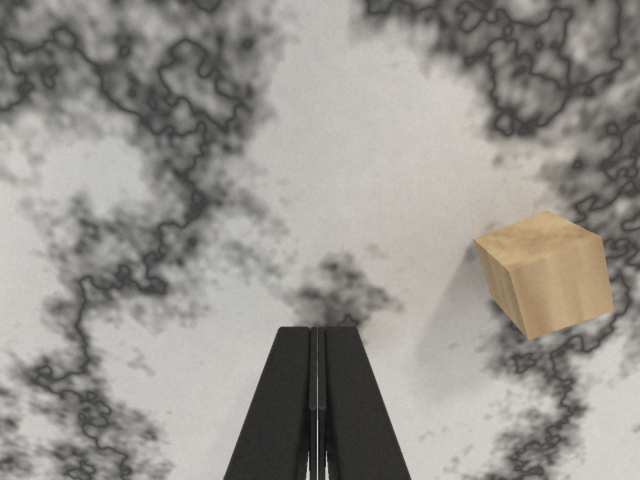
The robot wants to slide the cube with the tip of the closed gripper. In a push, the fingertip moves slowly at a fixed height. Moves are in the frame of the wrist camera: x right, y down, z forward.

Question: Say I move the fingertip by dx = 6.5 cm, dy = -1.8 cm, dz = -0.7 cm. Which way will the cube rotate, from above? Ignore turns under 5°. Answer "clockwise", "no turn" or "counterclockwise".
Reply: counterclockwise
